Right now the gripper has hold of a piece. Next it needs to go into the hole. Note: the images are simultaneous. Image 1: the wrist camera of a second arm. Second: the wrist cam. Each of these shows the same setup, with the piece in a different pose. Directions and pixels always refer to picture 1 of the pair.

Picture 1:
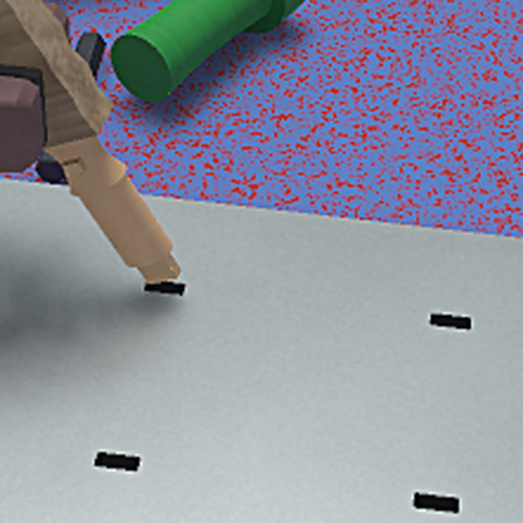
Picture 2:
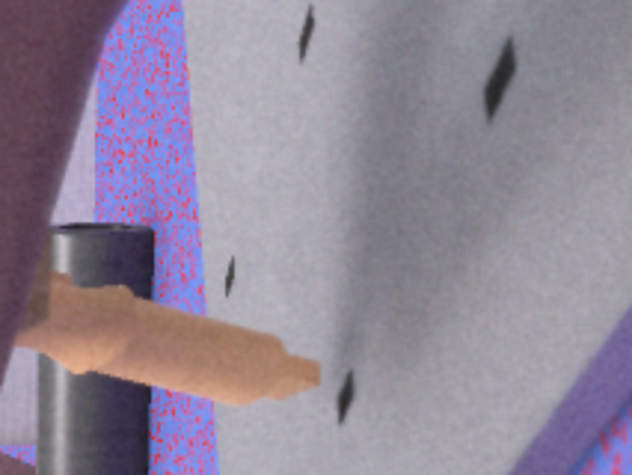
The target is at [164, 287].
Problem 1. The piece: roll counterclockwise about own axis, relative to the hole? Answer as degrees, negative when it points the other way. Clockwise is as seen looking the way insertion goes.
-9
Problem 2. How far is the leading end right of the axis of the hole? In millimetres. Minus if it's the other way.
0.1
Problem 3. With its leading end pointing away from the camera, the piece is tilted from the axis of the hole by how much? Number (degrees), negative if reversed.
-7
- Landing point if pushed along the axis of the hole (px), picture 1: [165, 294]
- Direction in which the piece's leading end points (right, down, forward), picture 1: [0.46, 0.69, 0.56]

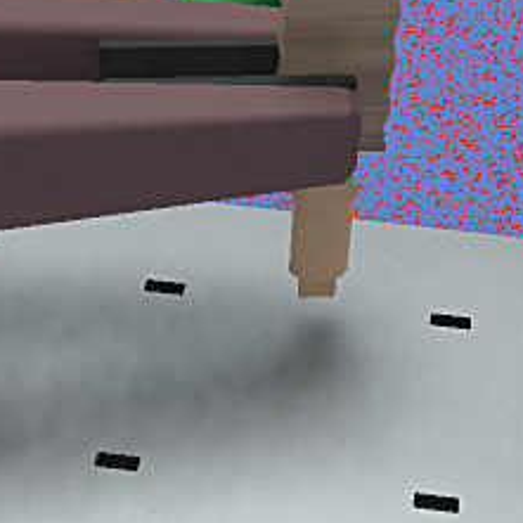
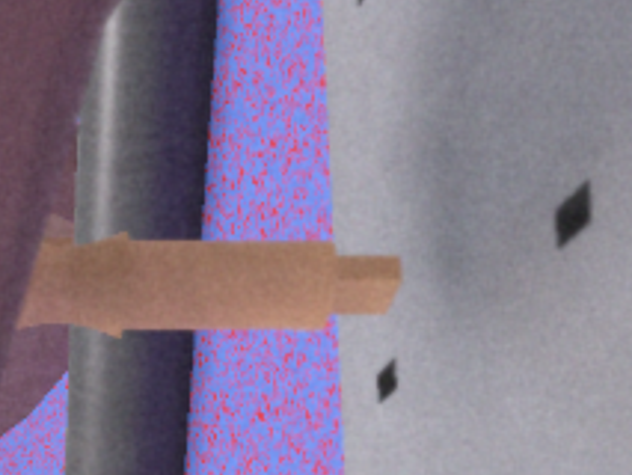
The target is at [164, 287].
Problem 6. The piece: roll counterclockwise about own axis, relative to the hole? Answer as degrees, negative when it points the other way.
13
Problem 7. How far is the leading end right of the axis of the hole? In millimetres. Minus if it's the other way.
24.2
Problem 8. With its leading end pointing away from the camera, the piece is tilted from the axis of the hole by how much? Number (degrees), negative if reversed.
0
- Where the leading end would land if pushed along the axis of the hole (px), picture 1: [314, 315]
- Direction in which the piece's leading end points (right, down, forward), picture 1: [-0.03, 0.70, 0.71]

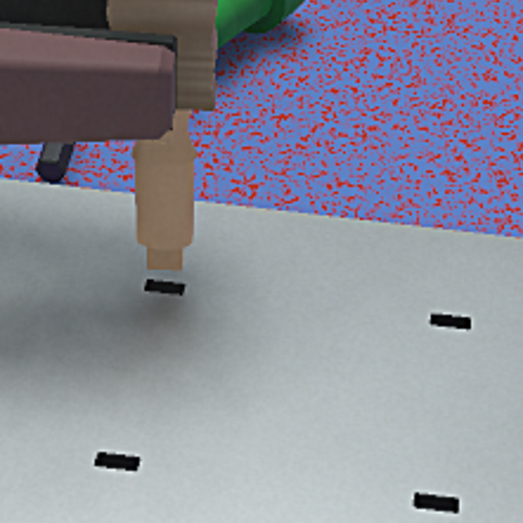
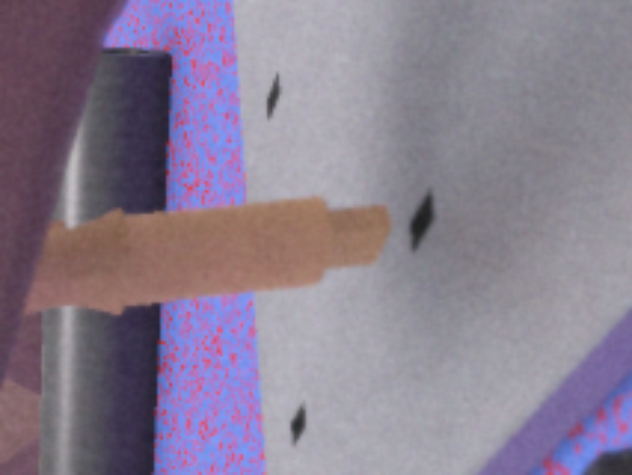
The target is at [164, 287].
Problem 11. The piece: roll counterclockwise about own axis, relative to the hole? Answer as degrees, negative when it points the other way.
6
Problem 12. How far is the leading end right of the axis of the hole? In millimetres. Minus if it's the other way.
0.1
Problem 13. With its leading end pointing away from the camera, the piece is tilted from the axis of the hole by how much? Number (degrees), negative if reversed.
-7
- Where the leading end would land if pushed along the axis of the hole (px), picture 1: [165, 282]
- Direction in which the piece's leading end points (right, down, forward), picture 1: [-0.02, 0.79, 0.61]

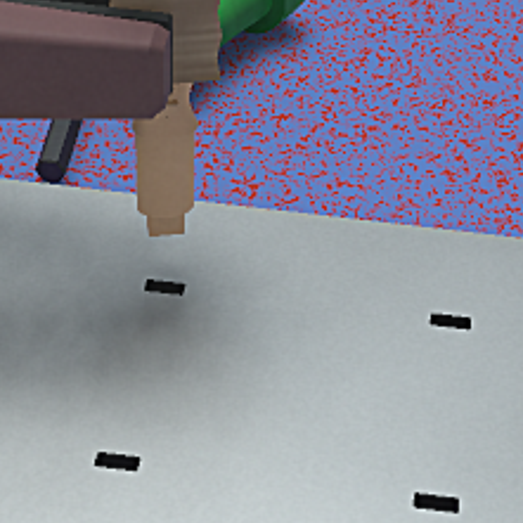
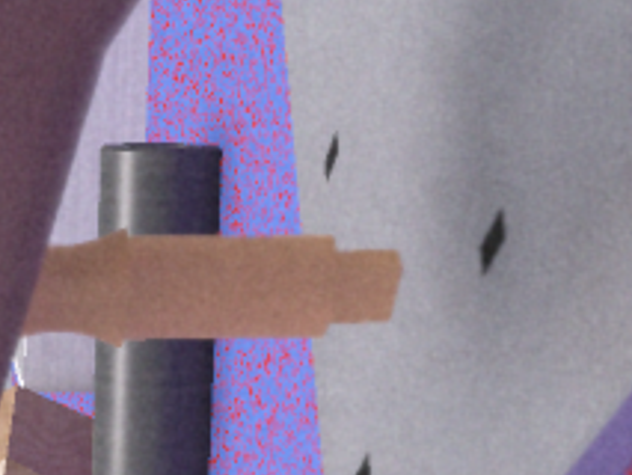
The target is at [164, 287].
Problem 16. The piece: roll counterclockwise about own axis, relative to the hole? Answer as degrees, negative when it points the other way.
19
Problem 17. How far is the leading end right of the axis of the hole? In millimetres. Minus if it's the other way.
0.3
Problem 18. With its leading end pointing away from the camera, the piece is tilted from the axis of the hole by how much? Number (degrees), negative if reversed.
-1
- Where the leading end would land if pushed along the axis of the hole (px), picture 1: [166, 269]
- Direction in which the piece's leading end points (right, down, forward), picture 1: [-0.03, 0.72, 0.69]

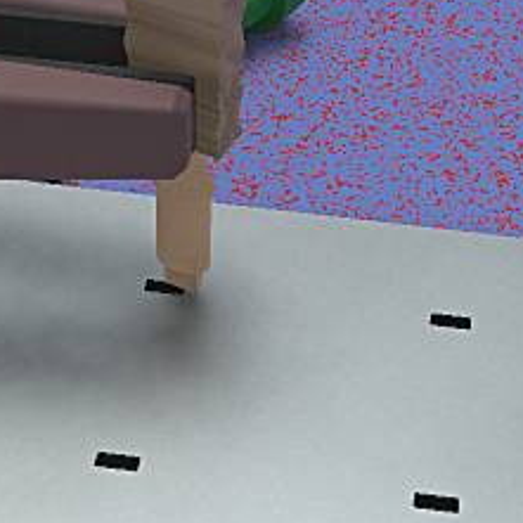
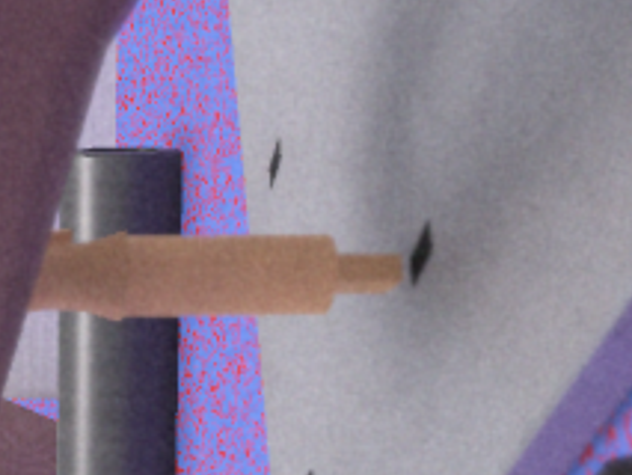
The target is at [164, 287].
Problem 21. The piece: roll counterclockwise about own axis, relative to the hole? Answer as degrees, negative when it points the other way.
-19
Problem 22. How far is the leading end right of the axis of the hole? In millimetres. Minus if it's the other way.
3.0
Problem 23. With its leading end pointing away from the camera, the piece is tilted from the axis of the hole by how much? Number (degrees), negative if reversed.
0
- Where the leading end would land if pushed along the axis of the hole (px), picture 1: [183, 289]
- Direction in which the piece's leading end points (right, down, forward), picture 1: [-0.03, 0.71, 0.71]
